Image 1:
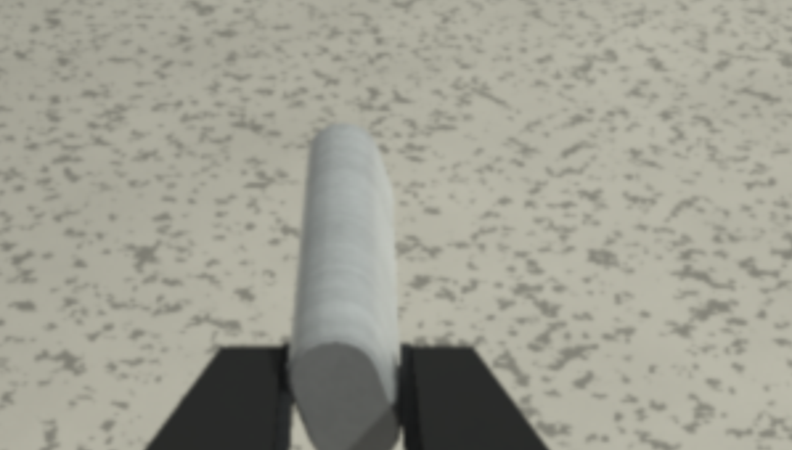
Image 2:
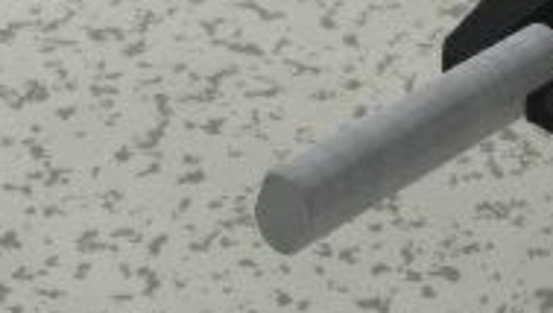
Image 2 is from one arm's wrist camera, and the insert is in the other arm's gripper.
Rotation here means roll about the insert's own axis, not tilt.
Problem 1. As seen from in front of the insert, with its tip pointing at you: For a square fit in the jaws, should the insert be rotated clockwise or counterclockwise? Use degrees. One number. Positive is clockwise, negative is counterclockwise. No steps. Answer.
-18

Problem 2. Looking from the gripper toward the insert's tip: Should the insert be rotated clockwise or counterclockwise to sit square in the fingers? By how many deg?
18° clockwise
